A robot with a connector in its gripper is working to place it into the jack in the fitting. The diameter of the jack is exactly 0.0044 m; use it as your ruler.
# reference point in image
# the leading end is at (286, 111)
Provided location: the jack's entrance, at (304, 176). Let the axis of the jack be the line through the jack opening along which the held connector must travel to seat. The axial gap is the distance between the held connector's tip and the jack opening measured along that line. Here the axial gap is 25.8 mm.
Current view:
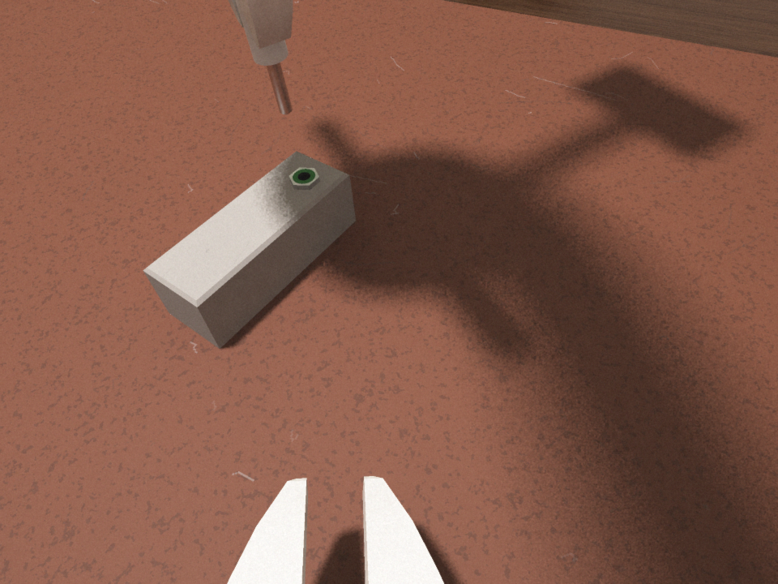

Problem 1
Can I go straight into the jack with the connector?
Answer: No. Swing the connector's back end 3 degrees right, pivoting on its leading end. Shift the connector 1.0 mm right and 1.0 mm away from the camera. Then push it straight in.
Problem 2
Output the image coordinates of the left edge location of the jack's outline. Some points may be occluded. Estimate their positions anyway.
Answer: (297, 177)
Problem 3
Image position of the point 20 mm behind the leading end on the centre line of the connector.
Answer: (268, 48)
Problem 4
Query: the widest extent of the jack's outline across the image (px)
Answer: 13 px
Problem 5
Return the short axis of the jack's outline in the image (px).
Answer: 8 px
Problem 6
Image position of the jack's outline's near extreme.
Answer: (304, 180)
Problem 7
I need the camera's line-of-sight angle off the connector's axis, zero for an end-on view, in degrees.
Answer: 57 degrees
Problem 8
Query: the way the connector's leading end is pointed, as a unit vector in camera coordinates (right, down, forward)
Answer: [0.09, 0.60, 0.79]
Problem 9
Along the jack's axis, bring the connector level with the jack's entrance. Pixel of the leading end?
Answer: (301, 178)
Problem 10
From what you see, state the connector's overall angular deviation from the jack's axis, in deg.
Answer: 3 degrees
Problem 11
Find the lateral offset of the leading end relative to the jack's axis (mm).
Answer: 1.4 mm
